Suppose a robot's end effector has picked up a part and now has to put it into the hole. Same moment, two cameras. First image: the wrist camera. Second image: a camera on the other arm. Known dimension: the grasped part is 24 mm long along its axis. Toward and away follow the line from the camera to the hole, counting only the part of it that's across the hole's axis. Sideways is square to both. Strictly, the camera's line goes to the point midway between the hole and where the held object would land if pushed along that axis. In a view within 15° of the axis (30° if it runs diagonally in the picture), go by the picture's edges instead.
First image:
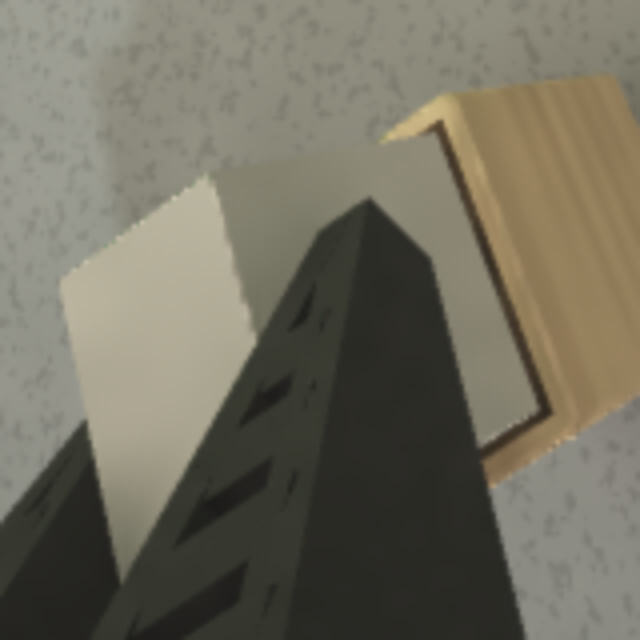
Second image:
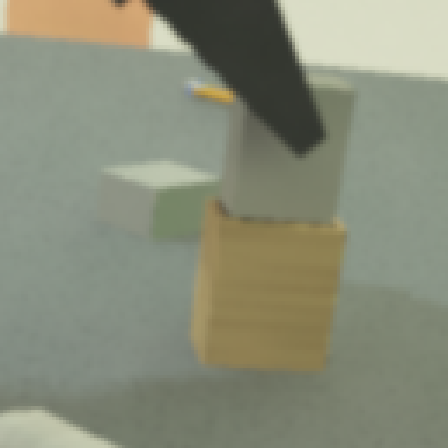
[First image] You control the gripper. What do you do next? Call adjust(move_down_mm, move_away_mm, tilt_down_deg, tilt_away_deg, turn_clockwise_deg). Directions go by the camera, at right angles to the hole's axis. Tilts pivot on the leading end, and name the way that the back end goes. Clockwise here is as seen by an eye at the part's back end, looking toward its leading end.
adjust(0.0, 0.0, 0, 0, 0)
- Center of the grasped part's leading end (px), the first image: (419, 308)
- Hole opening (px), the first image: (420, 307)
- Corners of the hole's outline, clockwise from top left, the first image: (303, 215), (441, 117), (554, 414), (396, 517)
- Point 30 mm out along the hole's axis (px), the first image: (94, 427)
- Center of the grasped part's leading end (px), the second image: (276, 211)
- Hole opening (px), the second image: (275, 212)
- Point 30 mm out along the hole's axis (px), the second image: (299, 44)
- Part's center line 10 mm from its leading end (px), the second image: (283, 157)
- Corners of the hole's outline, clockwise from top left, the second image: (214, 198), (321, 206), (339, 227), (227, 218)
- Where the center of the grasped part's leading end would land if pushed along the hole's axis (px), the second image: (275, 212)
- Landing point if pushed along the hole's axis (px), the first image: (420, 307)
